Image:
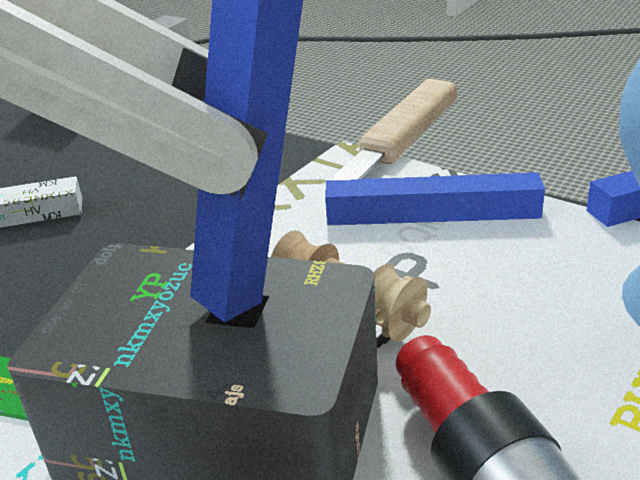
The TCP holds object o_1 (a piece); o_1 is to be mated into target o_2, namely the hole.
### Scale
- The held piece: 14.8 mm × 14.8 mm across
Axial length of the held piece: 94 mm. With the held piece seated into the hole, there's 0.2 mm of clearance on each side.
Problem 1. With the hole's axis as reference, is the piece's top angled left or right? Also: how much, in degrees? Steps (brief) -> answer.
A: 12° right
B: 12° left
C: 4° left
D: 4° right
Leading end at [226, 299]
50 mm back along its center line: [242, 147]
If it were straight, that would be at [200, 147]
The difference has a component of 40.9 px right
At about 3.89 px/mm, that's 40.9 / 3.89 = 10.5 mm
Its top leans asin(10.5 / 50) = 12° that way, so its leading end points left
So: A

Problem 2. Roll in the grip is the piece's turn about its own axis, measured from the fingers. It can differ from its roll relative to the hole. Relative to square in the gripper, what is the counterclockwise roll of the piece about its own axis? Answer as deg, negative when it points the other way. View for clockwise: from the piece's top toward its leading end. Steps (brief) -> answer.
Across its leading end, its midline runs from [209, 287] to [243, 312]
Square in the fingers, that would run from [202, 292] to [250, 305]
So it's rolled about 28° clockwise
So: -28

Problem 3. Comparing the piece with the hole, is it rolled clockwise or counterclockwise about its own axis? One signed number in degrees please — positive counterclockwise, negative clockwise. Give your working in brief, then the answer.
Across its leading end, its midline runs from [209, 287] to [243, 312]
Matched to the hole, that would run from [202, 292] to [250, 306]
So it's rolled about 28° clockwise
So: -28

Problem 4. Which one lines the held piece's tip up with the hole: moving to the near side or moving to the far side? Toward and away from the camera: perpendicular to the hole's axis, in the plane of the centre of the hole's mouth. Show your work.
Leading end at [226, 299], hole at [237, 309]
Gap along the axis ≈ 3.4 mm
Pushed straight in, it lands at [227, 308]
Its miss has a component of 2.5 px to the far side
Scale that way ≈ 2.09 px/mm
Offset = 2.5 / 2.09 = 1.2 mm
So: Near side

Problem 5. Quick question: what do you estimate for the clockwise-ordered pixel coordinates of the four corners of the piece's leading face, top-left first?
[190, 296], [227, 278], [261, 302], [224, 322]

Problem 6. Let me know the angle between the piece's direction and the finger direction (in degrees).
76

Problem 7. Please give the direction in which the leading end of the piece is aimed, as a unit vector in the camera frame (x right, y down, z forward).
[-0.15, 0.83, 0.54]

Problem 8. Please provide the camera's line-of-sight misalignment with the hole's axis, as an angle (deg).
52
